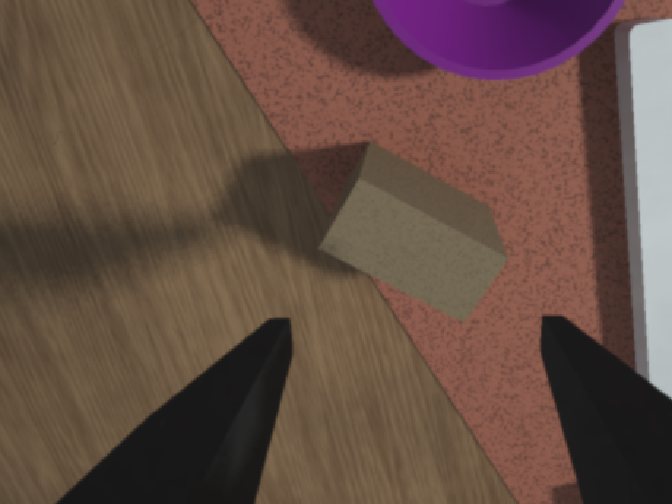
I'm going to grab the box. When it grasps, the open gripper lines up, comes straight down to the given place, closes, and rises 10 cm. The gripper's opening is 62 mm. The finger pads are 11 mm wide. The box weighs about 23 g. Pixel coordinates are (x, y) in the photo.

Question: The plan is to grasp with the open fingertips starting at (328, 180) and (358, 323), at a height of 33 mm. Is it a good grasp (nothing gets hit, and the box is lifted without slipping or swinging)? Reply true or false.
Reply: false
